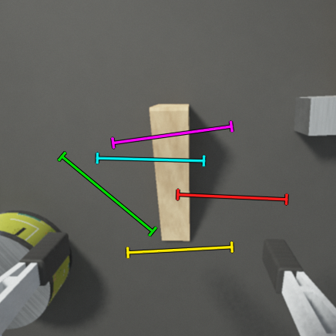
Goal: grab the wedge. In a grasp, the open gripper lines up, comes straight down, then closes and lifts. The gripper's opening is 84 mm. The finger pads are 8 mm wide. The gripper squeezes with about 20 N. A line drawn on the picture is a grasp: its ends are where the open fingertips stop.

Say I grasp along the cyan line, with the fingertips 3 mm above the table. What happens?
It's held firmly, and lifts cleanly.
